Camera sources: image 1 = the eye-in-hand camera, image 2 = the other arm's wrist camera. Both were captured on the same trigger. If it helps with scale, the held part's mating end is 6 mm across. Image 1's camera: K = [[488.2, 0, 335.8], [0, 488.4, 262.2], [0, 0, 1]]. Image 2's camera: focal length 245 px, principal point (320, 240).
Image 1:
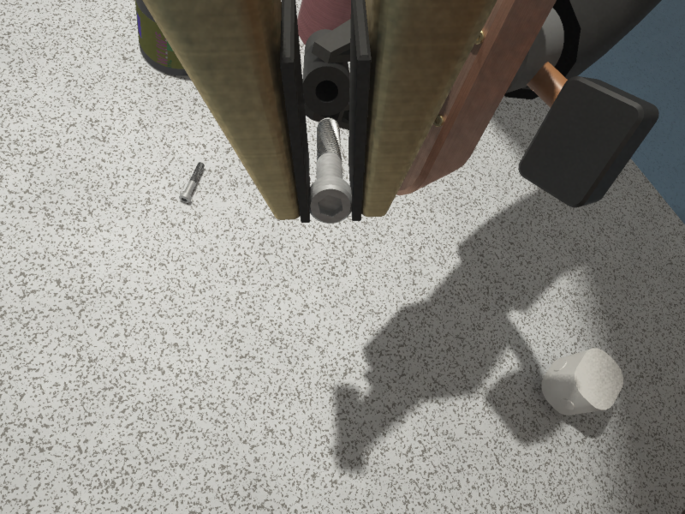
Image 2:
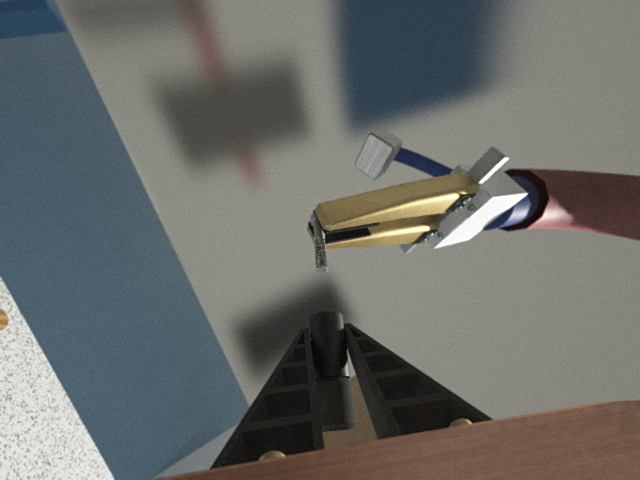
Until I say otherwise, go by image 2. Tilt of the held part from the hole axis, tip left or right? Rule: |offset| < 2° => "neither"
neither

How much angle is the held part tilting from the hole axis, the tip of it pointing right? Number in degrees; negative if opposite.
-1

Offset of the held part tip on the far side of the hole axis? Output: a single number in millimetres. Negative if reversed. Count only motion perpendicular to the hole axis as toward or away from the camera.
0
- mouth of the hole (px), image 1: (326, 91)
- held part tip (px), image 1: (328, 128)
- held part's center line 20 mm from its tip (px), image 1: (329, 165)
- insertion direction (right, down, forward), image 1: [-0.03, -0.64, 0.76]
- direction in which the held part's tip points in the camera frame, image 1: [-0.03, -0.64, 0.77]
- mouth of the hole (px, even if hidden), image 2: (326, 317)
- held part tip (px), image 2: (321, 270)
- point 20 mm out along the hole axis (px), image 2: (322, 278)
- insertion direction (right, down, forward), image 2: [0.07, 0.79, -0.61]
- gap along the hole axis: 25 mm
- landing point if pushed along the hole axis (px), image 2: (325, 317)
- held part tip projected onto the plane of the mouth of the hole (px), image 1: (326, 92)
